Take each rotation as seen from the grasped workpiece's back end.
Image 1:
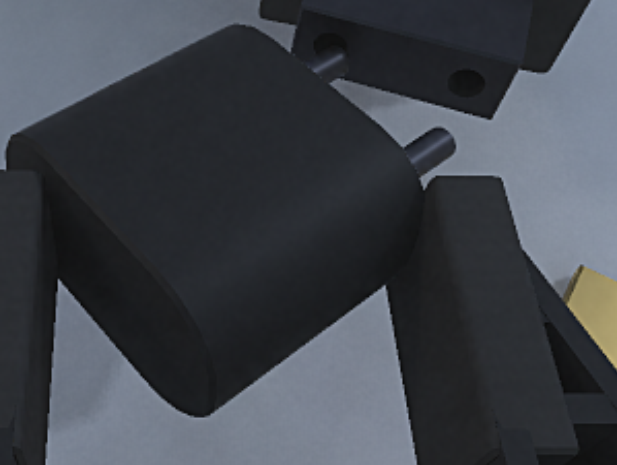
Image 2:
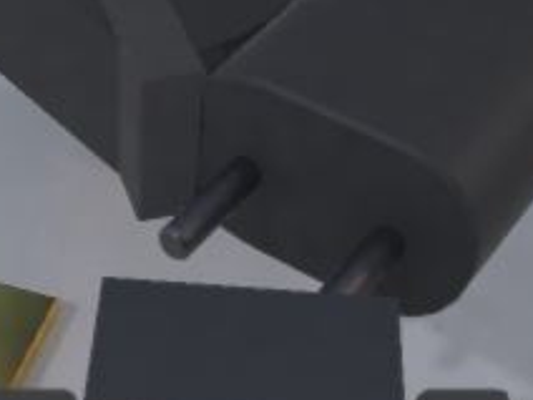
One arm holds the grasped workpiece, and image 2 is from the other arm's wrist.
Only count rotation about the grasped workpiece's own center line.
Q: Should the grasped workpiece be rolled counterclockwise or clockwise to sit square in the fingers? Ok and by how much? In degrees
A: 1.8 deg counterclockwise
